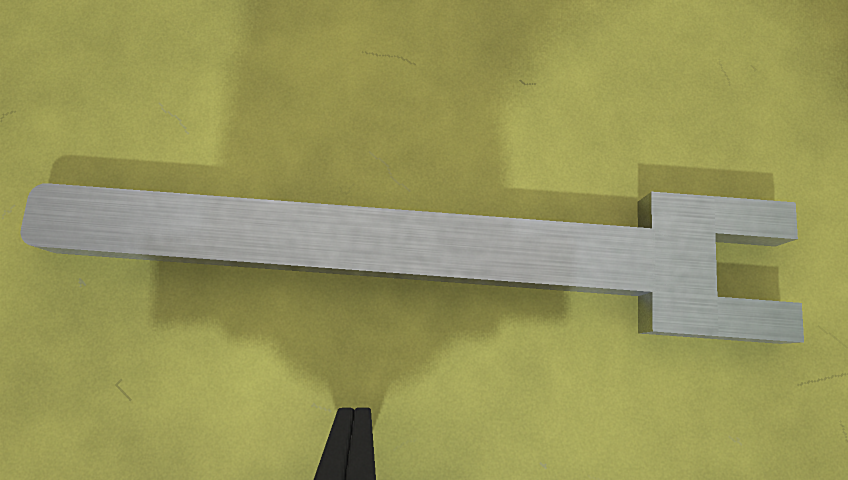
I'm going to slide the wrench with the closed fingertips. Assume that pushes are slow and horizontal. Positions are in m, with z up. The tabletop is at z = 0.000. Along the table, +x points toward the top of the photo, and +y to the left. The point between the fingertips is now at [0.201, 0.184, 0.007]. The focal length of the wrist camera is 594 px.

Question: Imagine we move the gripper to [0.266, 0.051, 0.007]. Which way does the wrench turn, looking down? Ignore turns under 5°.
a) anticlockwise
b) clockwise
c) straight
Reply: a

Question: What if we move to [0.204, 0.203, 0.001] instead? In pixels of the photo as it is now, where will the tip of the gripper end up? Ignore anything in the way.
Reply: [295, 412]

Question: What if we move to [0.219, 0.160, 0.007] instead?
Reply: [441, 361]

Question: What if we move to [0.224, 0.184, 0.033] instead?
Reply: [348, 340]
